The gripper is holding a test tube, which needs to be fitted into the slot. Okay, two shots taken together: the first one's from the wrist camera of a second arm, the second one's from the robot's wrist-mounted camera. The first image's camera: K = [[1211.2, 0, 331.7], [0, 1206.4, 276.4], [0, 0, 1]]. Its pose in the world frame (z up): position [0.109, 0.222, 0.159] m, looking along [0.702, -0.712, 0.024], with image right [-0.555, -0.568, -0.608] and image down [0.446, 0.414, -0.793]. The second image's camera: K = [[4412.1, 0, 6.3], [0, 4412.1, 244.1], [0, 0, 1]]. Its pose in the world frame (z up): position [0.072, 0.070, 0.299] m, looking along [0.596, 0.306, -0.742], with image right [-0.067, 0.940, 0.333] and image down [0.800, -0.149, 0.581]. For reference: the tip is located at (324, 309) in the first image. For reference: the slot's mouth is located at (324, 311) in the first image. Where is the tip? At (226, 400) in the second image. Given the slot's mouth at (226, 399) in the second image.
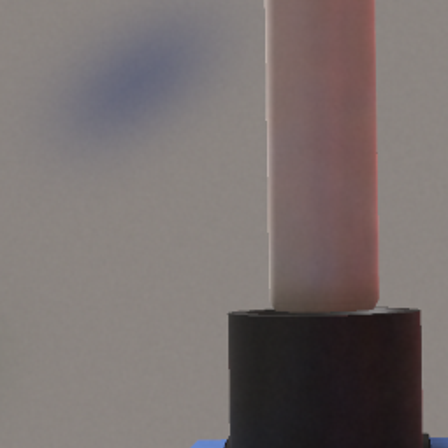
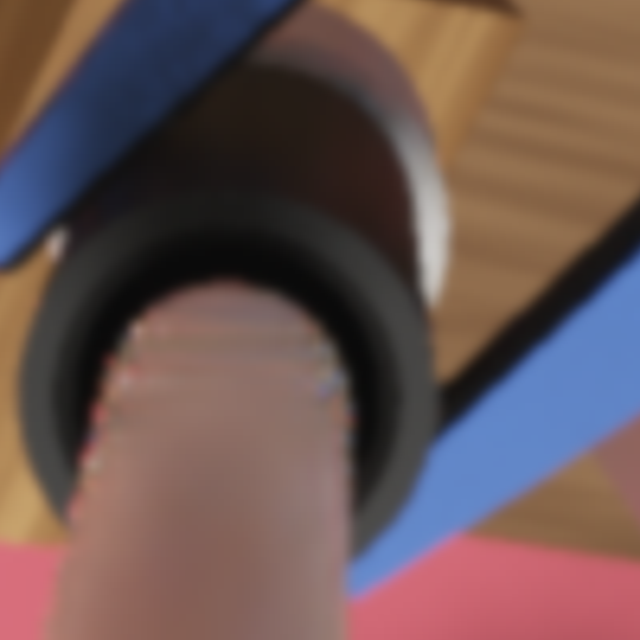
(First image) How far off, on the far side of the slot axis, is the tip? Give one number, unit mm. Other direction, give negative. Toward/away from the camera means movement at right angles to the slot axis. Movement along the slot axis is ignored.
0

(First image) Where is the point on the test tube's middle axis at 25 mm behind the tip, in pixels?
(320, 56)

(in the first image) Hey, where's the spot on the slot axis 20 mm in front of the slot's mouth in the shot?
(321, 109)

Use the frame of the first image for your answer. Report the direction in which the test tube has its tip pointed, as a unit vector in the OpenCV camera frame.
[0.01, 1.00, 0.02]

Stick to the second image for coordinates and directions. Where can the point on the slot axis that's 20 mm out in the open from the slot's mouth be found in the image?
(214, 498)

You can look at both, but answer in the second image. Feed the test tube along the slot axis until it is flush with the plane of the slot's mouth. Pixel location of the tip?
(226, 399)

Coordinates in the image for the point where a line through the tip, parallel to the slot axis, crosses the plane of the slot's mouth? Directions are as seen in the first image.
(324, 311)

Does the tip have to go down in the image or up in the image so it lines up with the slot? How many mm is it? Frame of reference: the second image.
0 mm
